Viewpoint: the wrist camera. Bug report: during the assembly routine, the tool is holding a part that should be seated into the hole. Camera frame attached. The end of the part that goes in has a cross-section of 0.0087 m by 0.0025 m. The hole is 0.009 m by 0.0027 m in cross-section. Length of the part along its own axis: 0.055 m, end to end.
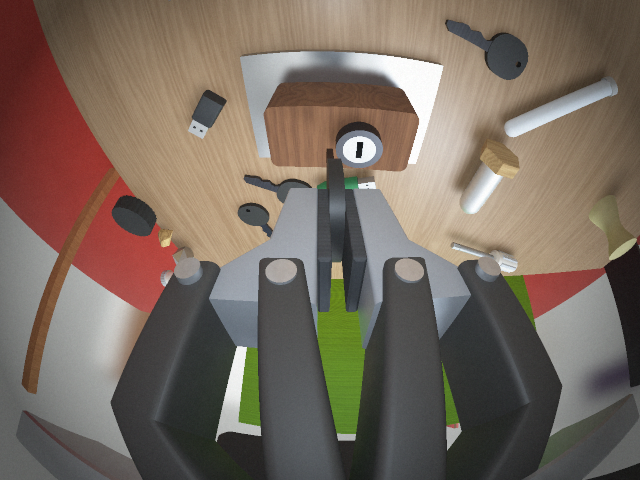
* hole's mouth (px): (359, 150)
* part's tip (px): (329, 155)
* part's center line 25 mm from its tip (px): (331, 183)
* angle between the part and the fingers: 0°
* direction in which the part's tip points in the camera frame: [0.00, -0.65, 0.76]
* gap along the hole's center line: 7.8 mm
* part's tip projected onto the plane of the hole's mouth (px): (329, 145)
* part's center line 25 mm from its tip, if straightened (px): (327, 199)

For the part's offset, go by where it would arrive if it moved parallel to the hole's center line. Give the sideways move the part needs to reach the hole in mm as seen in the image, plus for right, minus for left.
+13.0 mm

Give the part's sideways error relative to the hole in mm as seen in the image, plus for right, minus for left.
-13.0 mm

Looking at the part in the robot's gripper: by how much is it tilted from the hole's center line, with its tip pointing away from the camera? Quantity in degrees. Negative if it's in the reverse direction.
16

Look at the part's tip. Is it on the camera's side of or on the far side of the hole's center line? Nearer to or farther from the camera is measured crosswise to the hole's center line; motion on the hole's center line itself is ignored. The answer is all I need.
camera's side

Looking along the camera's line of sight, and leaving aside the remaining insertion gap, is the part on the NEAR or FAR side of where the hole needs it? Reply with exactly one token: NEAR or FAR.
NEAR

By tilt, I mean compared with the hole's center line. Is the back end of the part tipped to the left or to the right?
right
